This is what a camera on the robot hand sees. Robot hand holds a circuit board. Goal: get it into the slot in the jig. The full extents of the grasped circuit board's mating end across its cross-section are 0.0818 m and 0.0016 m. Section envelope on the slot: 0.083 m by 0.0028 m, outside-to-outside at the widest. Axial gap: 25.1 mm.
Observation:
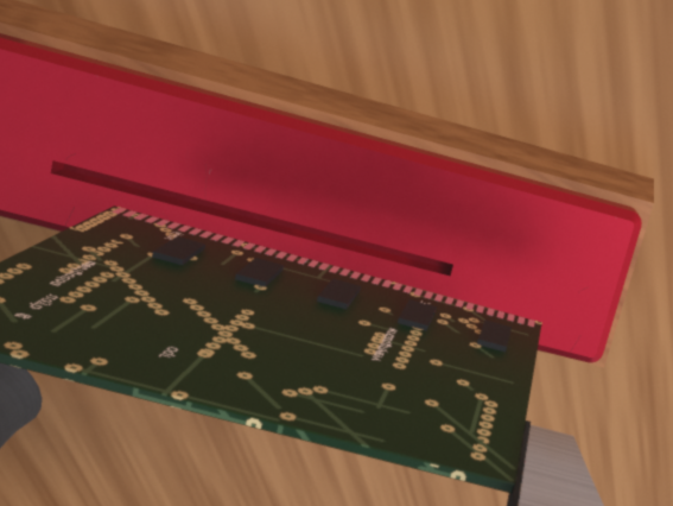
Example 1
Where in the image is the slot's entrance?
(257, 220)
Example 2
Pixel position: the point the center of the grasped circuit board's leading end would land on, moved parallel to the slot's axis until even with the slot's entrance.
(352, 241)
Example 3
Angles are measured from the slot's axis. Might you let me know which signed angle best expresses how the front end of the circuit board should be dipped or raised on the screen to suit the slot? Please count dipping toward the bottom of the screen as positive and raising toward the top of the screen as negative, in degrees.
+2.5°
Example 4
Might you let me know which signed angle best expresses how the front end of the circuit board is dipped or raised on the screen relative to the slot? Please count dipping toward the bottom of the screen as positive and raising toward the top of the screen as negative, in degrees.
-2.5°
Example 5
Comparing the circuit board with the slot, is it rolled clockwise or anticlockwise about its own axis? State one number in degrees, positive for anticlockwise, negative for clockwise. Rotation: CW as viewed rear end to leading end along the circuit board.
0.0
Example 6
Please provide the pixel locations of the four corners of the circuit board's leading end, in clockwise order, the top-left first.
(124, 208), (532, 319), (530, 327), (123, 216)
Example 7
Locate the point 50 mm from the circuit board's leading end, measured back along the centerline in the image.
(245, 365)
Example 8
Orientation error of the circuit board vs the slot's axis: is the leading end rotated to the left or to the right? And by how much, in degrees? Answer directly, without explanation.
Right, 4.2 deg
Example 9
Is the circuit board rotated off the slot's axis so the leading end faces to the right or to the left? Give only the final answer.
Right
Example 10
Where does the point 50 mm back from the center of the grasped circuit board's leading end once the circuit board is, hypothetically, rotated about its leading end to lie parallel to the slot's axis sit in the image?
(270, 350)
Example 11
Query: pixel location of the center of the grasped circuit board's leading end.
(331, 268)
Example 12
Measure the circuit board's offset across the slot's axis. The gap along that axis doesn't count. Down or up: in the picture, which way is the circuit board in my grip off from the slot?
down
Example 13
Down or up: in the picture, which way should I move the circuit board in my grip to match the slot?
up
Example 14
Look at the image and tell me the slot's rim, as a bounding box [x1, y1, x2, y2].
[54, 161, 449, 275]
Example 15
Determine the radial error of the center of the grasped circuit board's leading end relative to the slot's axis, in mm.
20 mm
